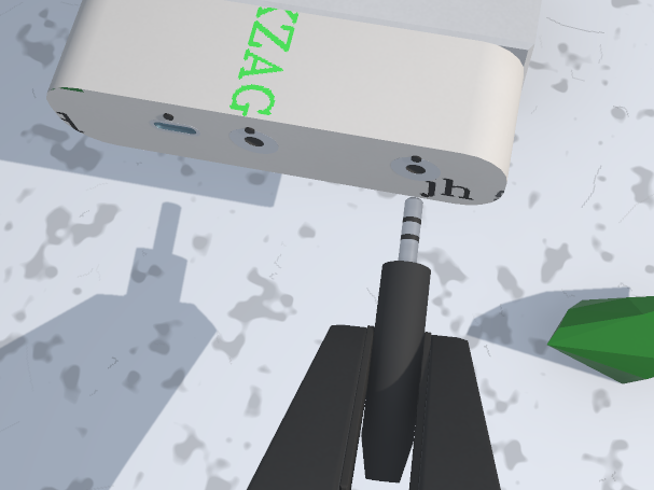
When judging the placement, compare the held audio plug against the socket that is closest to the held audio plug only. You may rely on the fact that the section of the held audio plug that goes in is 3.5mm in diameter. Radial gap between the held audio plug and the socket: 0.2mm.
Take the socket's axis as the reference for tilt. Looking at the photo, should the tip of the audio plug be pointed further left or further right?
It should be pointed further right.
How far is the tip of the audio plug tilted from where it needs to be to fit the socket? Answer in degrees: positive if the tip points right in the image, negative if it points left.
-4°
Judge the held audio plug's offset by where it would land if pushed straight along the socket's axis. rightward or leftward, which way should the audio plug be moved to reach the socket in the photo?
leftward
